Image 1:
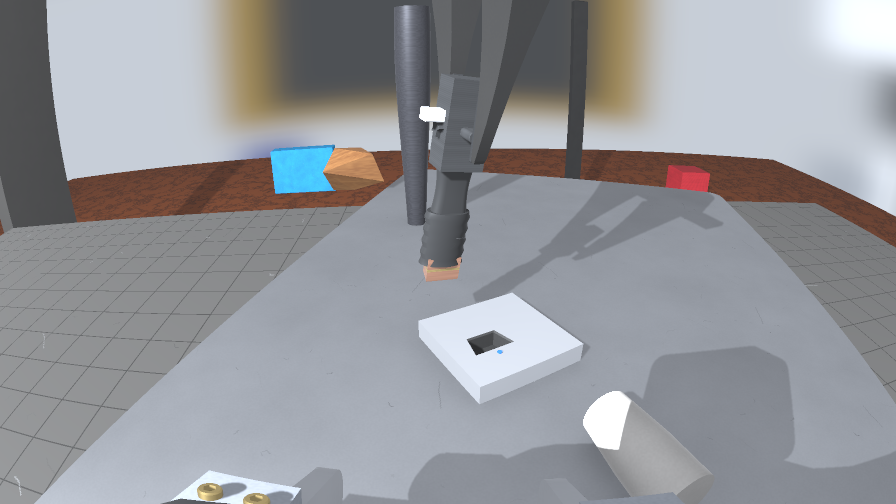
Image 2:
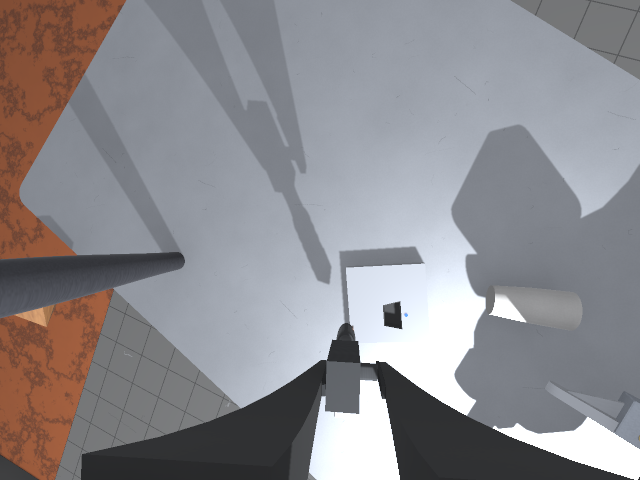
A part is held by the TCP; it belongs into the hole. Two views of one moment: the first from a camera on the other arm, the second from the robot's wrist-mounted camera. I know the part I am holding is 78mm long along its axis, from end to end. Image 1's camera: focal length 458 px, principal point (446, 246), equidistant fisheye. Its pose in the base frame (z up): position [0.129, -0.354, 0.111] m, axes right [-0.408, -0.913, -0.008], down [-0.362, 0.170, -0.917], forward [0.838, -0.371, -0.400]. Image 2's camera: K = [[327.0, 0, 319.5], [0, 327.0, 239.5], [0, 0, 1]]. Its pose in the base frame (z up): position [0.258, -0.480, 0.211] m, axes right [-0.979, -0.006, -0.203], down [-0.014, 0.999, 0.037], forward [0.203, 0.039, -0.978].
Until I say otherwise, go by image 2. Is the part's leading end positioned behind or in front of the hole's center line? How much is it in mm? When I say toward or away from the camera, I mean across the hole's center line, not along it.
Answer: Behind, 13.4 mm

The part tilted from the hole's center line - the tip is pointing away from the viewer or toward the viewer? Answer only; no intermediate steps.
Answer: Away

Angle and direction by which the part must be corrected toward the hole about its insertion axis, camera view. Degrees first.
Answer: 5° counterclockwise

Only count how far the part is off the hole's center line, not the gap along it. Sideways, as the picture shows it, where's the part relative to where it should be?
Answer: Too far left

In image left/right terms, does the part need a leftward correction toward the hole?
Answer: No

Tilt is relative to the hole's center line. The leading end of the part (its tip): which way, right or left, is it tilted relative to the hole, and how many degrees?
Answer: Left, 5°

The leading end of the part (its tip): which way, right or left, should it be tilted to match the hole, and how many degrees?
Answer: Right, 5°
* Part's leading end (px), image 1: (438, 275)
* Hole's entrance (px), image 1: (487, 341)
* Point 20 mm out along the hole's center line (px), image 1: (489, 296)
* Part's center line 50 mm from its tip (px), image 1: (457, 155)
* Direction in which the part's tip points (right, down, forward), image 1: [-0.14, 0.89, 0.44]
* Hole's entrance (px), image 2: (392, 315)
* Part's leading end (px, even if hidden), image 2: (346, 337)
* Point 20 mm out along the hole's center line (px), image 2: (392, 324)
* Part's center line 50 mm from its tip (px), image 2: (344, 362)
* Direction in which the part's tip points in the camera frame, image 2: [0.09, 0.08, 0.99]
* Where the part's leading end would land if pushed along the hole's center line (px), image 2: (349, 327)
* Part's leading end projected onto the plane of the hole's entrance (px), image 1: (438, 314)
